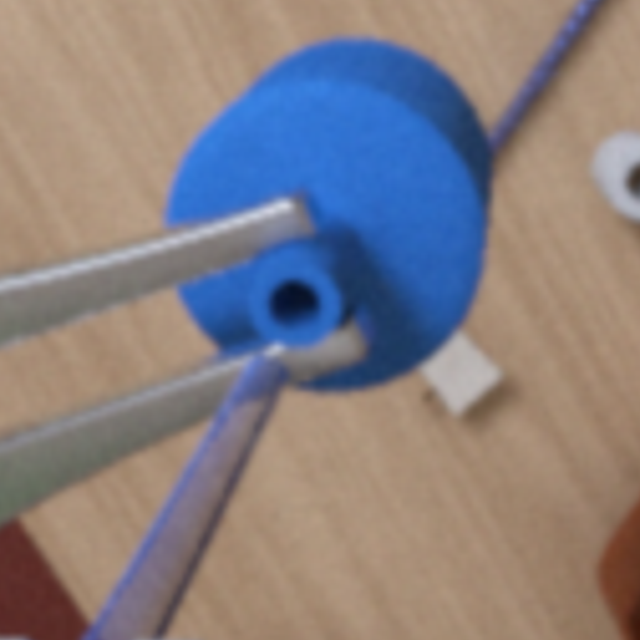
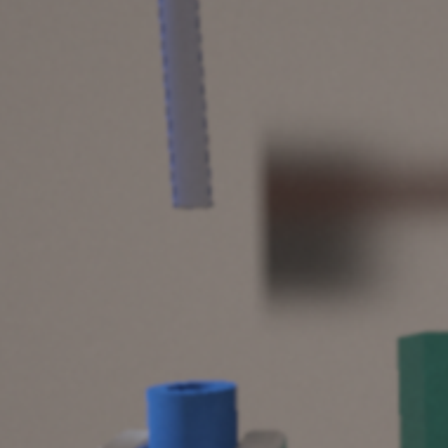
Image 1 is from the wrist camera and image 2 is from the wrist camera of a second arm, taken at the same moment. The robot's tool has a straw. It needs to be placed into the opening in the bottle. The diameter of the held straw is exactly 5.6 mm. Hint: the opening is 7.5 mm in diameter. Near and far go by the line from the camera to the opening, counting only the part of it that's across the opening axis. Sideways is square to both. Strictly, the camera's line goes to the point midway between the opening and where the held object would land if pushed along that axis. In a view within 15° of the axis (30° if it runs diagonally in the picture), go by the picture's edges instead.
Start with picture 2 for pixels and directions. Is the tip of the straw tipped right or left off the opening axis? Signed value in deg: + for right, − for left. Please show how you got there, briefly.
Tip at (193, 207)
20 mm back along its center line: (183, 68)
If it were straight, that would be at (187, 66)
The difference has a component of 4.3 px left
At about 7.26 px/mm, that's 4.3 / 7.26 = 0.6 mm
Its rear end leans asin(0.6 / 20) = 2° that way, so its tip points right
Answer: 2
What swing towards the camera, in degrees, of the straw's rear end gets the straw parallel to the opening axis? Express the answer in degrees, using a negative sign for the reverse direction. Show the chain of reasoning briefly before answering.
If it were straight, the straw would be seen about 95° from end-on
It's seen about 97° from end-on
Its rear end leans 97 - 95 = 2° away from the camera, so its tip points towards the camera
Answer: 2
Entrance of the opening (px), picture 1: (294, 305)
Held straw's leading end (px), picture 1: (266, 375)
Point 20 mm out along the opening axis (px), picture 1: (273, 348)
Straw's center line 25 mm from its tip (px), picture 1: (233, 436)
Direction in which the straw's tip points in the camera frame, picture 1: [-0.03, -0.28, 0.96]
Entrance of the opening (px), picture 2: (192, 386)
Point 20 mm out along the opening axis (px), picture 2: (186, 252)
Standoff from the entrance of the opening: 26.6 mm
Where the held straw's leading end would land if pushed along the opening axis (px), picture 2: (200, 387)
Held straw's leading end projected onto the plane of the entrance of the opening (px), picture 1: (295, 315)
